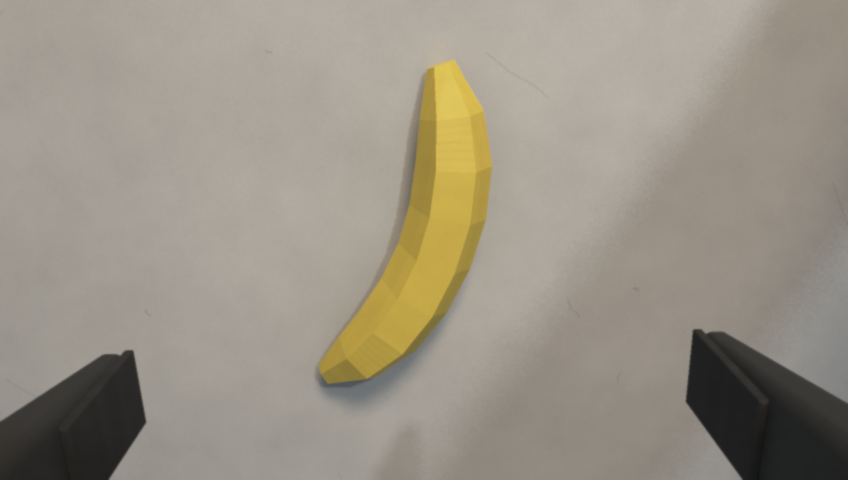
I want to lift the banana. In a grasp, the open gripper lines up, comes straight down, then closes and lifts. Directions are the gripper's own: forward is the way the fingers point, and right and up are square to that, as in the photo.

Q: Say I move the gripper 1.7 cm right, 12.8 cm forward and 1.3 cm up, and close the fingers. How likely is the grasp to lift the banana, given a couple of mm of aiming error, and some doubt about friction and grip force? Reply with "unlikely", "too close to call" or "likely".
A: too close to call
